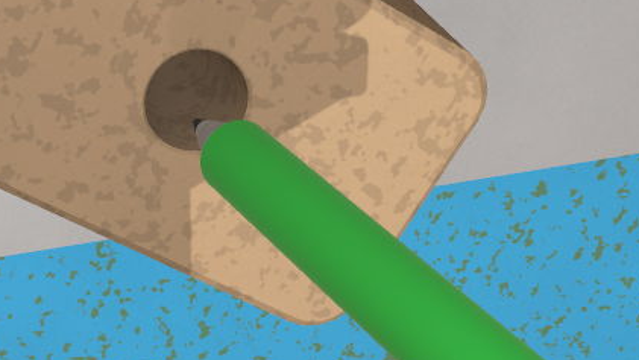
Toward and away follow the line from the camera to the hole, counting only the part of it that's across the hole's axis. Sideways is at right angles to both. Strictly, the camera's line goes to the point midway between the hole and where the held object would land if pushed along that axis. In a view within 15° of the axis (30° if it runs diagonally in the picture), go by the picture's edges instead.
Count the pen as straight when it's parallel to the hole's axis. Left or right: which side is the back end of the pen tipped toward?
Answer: Right
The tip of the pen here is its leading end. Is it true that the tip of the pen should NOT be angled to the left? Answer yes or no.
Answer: yes
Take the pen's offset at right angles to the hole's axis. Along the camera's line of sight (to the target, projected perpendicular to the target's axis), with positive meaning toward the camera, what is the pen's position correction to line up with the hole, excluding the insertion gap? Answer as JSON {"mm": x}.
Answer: {"mm": -1.8}
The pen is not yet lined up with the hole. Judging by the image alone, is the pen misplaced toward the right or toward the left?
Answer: Toward the left
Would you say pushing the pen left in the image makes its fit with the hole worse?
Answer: Yes
